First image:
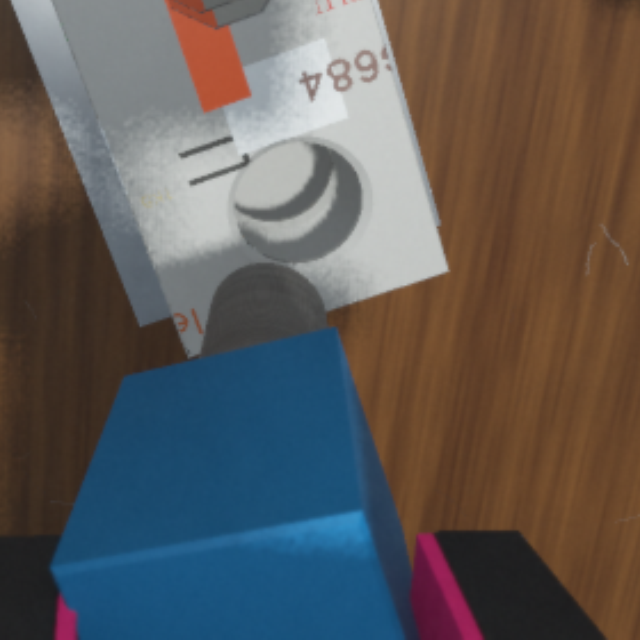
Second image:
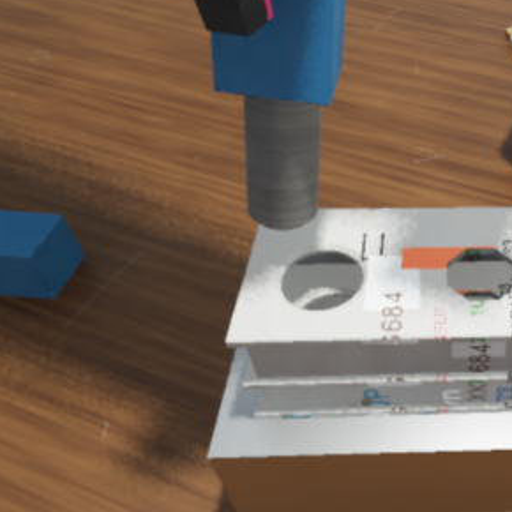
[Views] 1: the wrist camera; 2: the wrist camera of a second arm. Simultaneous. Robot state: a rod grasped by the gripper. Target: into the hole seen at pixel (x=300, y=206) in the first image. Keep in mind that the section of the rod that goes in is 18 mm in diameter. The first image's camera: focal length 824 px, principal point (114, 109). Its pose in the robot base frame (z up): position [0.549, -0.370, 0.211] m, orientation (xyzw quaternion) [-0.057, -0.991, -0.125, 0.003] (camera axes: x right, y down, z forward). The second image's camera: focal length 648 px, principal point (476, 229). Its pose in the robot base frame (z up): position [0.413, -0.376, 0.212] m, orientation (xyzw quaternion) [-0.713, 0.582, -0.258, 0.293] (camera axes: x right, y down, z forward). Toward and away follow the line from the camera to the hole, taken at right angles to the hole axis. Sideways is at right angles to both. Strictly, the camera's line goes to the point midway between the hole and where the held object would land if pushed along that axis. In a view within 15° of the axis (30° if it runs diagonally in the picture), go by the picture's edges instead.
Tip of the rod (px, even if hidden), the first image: (267, 312)
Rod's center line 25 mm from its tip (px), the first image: (263, 390)
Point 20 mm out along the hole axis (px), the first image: (333, 256)
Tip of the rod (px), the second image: (282, 215)
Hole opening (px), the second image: (321, 276)
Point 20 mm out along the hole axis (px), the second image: (310, 222)
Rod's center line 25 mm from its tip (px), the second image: (283, 131)
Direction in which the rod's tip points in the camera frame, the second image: [-0.16, 0.83, 0.54]
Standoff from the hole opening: 12 mm
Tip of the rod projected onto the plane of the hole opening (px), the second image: (290, 246)
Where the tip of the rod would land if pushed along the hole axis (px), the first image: (254, 279)
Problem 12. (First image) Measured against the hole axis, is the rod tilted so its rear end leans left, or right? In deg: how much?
9 degrees left
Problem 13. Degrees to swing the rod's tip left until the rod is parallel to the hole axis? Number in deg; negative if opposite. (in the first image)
9
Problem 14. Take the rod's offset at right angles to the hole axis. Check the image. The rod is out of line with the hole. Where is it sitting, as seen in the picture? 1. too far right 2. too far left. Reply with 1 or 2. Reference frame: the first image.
2
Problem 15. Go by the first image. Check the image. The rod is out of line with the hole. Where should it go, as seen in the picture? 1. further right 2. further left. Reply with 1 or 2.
1
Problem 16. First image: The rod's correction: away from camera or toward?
Toward the camera.
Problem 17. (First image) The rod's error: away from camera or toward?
Away from the camera.
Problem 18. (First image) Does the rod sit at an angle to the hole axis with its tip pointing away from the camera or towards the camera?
Away
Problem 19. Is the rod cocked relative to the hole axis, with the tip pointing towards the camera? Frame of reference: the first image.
No
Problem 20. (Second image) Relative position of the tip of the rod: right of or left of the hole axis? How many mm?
6 mm left
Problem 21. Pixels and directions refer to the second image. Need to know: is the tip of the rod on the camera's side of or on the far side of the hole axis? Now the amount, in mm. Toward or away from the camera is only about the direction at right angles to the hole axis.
14 mm to the far side
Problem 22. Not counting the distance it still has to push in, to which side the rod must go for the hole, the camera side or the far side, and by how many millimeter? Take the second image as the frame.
To the camera side, 14 mm.
